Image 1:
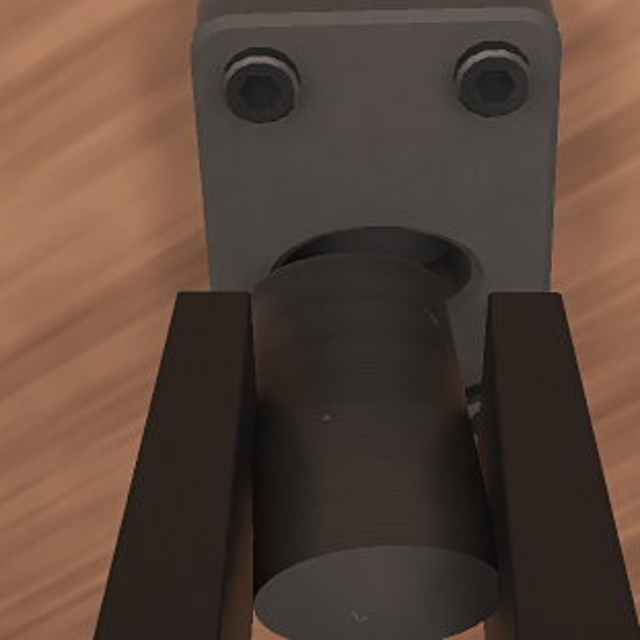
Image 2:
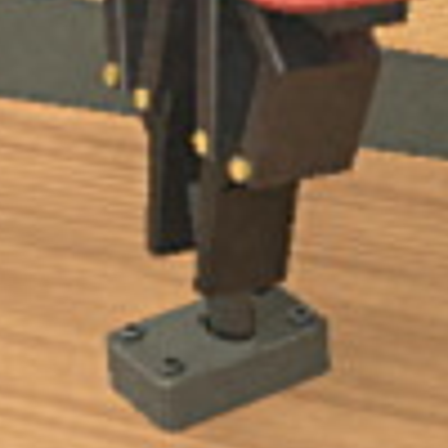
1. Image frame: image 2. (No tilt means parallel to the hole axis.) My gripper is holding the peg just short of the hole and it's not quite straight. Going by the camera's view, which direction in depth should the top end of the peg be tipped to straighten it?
Toward the camera
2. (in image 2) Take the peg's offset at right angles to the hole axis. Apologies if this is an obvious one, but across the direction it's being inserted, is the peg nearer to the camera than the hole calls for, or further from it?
nearer
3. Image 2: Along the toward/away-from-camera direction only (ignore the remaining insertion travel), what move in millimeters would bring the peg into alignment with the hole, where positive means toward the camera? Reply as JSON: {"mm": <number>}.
{"mm": -2}
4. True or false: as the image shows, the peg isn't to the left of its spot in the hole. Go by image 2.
True
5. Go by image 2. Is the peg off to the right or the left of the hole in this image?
The right
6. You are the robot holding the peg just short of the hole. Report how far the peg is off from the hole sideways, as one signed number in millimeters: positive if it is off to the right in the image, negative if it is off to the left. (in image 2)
+1 mm
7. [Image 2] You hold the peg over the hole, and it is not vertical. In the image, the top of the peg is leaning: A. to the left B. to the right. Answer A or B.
A
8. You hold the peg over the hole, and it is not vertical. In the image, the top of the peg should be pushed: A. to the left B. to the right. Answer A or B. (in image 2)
B
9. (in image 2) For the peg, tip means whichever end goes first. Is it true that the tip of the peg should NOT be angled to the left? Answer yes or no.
no
